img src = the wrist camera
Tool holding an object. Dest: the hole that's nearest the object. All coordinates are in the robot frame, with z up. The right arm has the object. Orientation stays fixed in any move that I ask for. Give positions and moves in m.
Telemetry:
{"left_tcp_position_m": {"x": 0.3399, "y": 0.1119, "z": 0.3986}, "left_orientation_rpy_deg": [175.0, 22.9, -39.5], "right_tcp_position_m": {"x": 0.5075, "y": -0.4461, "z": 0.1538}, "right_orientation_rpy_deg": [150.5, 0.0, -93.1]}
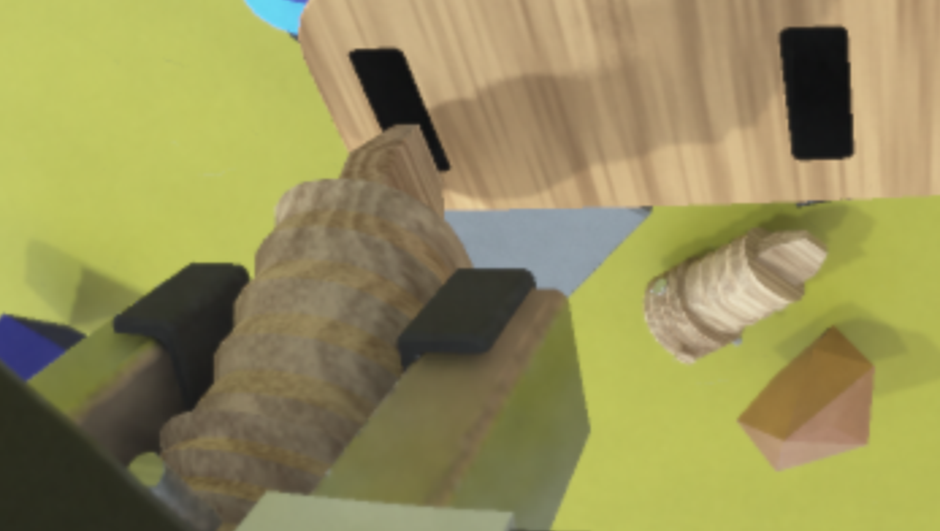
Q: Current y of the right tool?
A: -0.4461 m

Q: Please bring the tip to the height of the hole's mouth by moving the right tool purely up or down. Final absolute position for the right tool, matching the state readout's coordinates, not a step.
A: {"x": 0.5075, "y": -0.4461, "z": 0.1532}
